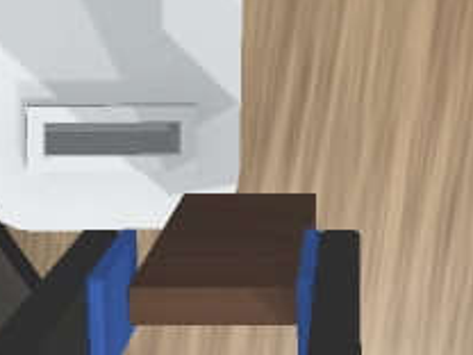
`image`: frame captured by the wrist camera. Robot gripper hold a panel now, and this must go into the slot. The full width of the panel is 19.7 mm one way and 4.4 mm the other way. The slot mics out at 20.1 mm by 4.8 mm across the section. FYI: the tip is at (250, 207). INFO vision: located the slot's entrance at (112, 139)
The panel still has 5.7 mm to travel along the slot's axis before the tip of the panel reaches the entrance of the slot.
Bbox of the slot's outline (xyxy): [44, 122, 180, 155]
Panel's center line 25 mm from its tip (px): (236, 247)
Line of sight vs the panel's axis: 13.0 deg
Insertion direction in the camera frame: [-0.20, -0.16, 0.97]
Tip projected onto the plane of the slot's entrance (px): (245, 199)
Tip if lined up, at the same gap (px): (114, 145)
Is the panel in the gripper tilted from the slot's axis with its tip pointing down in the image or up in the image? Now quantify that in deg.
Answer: 0.5 deg down
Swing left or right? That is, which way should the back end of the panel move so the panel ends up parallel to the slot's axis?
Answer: Right
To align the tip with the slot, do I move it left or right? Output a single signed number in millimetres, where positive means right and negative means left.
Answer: -19.9
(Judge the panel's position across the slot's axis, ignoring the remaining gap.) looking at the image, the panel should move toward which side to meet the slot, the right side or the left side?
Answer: the left side
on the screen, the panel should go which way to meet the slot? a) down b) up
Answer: b
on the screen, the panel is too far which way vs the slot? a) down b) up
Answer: a
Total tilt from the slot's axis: 12.6 deg
